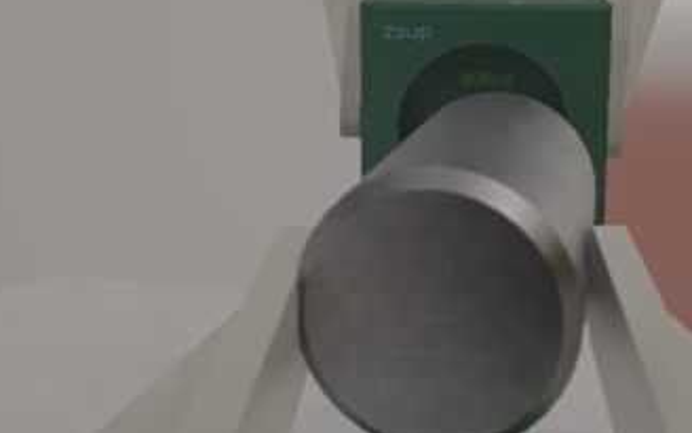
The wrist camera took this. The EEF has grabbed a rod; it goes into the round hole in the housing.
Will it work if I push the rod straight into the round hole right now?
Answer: No. Tilt the rod's back end 8° right and 6° farther from the camera, pivoting on its tip. Move the rod 1.8 mm left and 1.9 mm closer to the camera. Then guide it straight in.
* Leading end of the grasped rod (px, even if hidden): (498, 185)
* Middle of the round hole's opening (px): (482, 128)
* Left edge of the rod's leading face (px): (417, 191)
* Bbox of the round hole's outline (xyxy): [398, 44, 567, 209]
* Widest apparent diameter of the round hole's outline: 171 px
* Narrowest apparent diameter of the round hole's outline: 165 px
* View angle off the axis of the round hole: 15°
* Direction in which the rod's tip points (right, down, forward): [0.16, -0.08, 0.98]
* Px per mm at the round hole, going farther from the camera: 5.0
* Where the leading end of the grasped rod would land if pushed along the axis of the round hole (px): (492, 136)
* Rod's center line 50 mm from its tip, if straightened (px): (516, 320)
